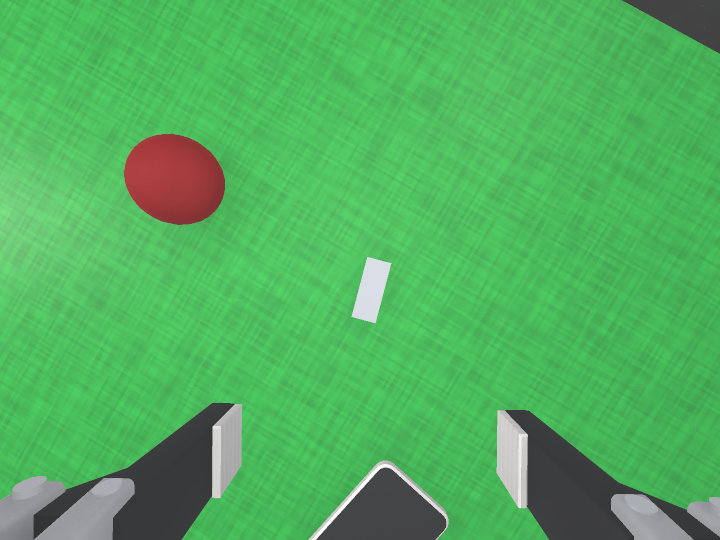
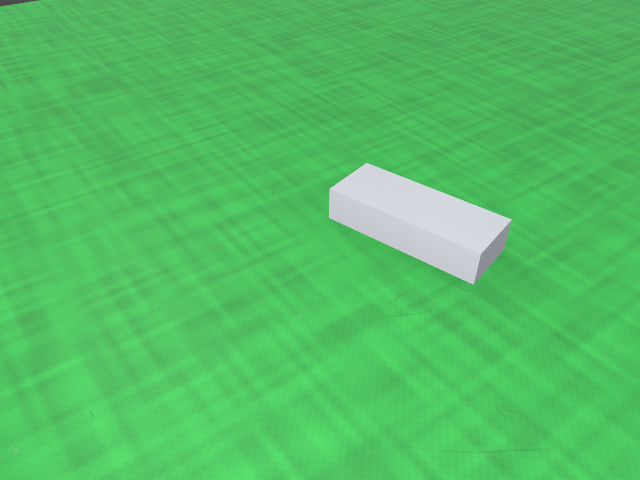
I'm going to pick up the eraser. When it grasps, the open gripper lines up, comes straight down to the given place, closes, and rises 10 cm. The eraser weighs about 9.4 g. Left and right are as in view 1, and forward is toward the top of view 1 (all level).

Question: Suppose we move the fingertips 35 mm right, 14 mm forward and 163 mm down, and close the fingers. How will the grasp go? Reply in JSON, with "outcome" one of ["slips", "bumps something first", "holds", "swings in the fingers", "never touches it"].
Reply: {"outcome": "bumps something first"}

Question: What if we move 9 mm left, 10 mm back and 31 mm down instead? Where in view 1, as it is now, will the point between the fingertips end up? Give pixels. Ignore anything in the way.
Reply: [346, 421]

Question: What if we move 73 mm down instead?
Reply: [368, 368]

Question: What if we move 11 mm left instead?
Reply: [335, 438]

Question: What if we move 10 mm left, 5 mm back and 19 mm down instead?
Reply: [343, 423]
